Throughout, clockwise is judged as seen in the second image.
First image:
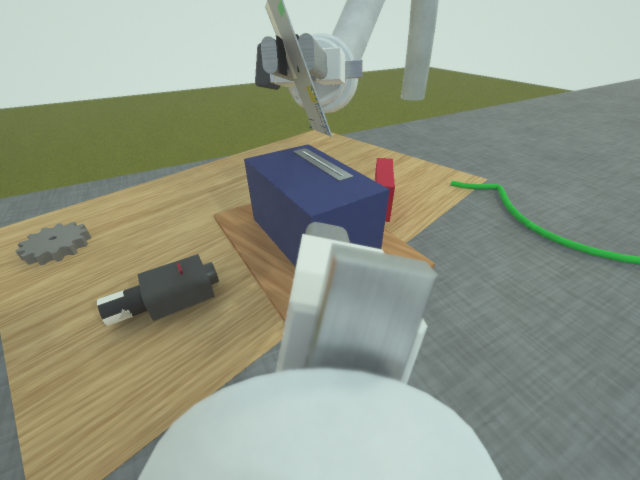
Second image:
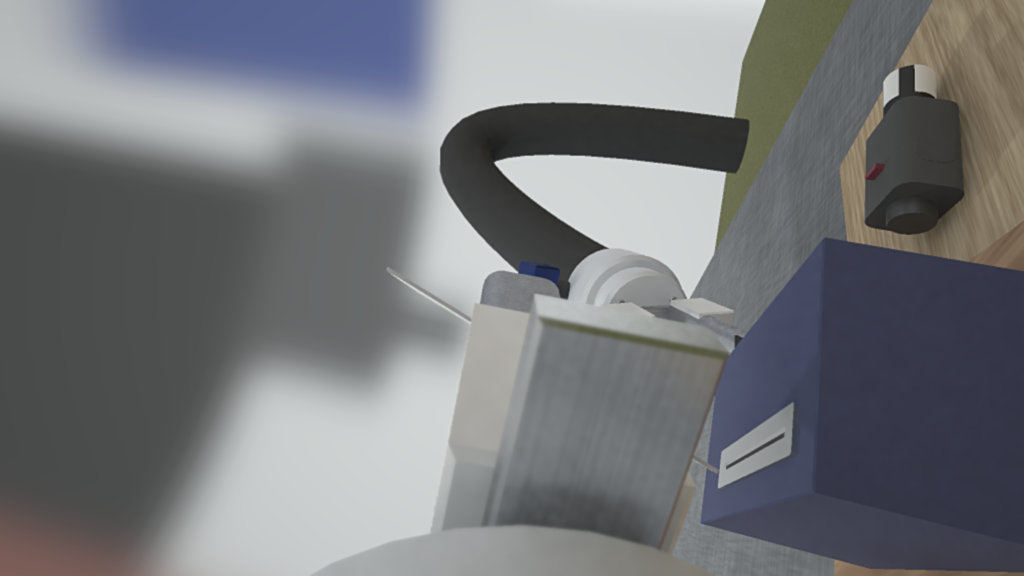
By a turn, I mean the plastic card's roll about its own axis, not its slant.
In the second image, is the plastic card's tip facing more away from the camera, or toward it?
away
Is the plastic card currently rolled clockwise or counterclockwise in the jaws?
counterclockwise
